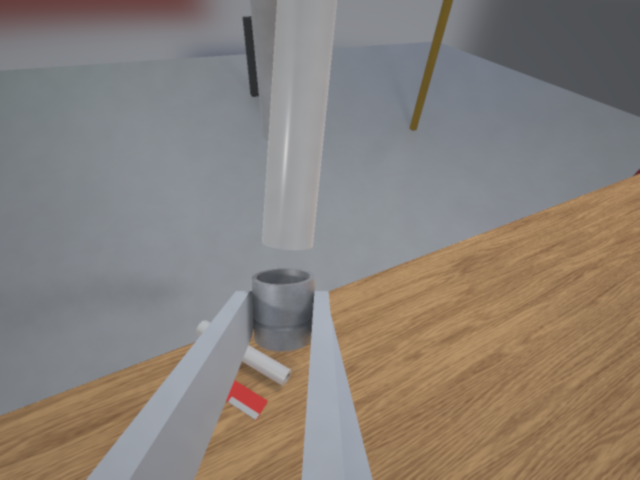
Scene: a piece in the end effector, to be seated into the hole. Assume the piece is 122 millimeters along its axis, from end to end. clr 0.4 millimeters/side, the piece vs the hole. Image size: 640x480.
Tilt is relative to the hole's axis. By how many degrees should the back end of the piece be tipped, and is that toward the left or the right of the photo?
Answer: 6°, toward the left.
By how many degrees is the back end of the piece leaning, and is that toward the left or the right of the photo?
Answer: 6°, toward the right.
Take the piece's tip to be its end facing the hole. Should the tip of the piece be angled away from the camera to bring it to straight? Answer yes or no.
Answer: no
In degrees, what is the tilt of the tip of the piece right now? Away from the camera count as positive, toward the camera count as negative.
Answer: +3°
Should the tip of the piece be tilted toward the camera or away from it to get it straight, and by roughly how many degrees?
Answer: Toward the camera, 3°
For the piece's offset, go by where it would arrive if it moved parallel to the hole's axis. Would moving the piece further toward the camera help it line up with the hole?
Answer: Yes
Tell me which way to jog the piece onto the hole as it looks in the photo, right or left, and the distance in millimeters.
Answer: Left, 1.7 millimeters
